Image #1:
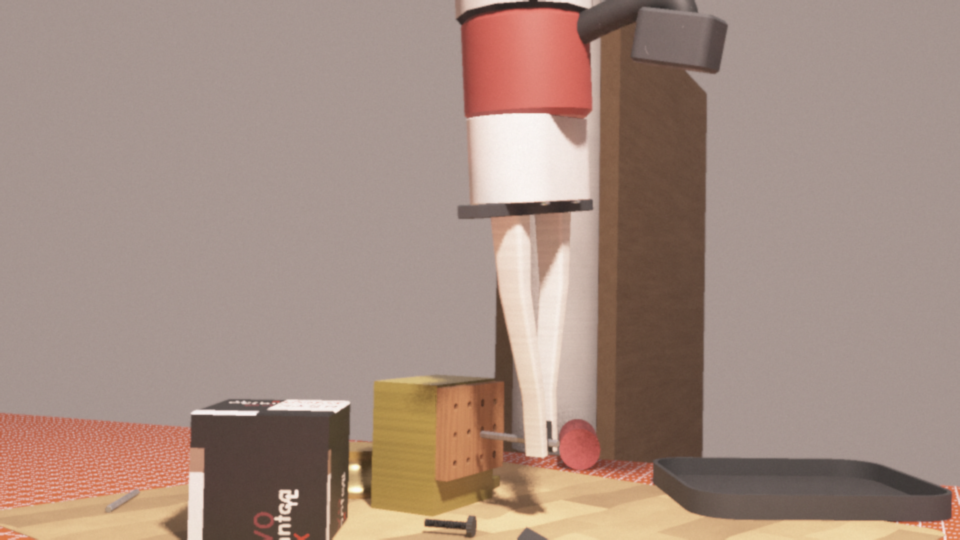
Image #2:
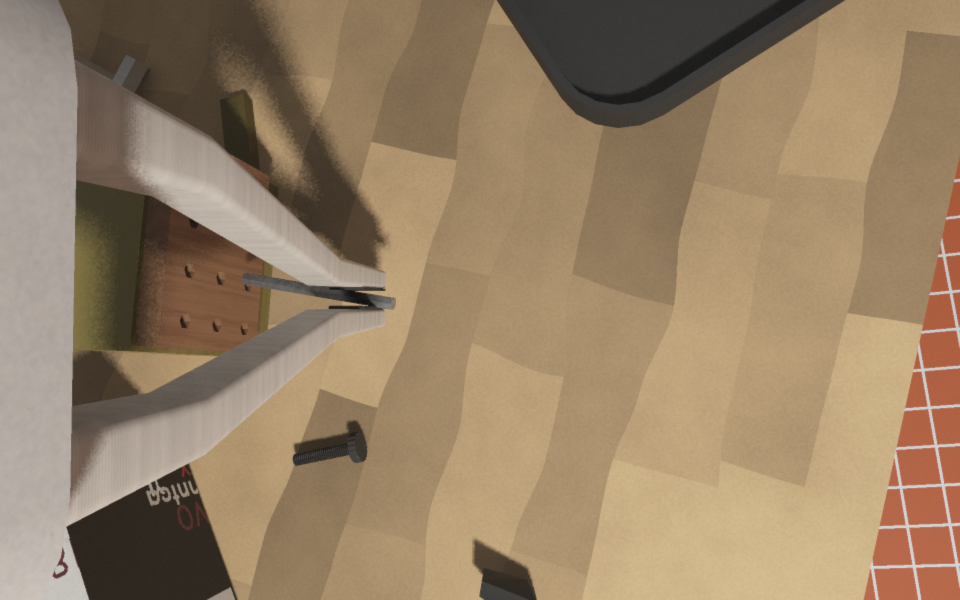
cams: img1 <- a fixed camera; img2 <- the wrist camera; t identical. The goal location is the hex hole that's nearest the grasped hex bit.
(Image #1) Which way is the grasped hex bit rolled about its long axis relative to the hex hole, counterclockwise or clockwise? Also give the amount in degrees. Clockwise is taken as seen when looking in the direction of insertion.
Hard to tell from this view: somewhere between 10 degrees clockwise and 19 degrees counterclockwise. I'd look again from closer, or from another side.
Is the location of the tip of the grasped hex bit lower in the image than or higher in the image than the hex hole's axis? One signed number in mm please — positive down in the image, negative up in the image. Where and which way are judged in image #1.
0.2
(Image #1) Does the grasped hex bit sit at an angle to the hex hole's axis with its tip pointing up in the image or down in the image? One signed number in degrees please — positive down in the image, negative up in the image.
-1
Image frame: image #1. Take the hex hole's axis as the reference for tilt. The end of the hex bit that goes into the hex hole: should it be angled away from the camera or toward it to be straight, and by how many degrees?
Toward the camera, 8°
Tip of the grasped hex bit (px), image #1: (481, 434)
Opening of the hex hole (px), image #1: (469, 432)
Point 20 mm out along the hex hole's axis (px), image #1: (503, 436)
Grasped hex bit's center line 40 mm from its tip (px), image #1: (547, 442)
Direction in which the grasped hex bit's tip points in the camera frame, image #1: [-0.79, 0.00, 0.61]
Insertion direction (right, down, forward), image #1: [-0.87, 0.00, 0.50]
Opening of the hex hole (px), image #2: (220, 278)
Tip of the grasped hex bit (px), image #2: (244, 278)
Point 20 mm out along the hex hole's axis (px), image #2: (284, 278)
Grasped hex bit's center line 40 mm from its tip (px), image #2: (374, 300)
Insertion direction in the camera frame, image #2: [-0.98, -0.02, 0.22]
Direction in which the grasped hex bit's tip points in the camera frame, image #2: [-0.96, -0.16, 0.22]
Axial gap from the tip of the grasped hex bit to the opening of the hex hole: 7.4 mm
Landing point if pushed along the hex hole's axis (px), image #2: (221, 278)
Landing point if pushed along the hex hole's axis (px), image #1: (469, 433)
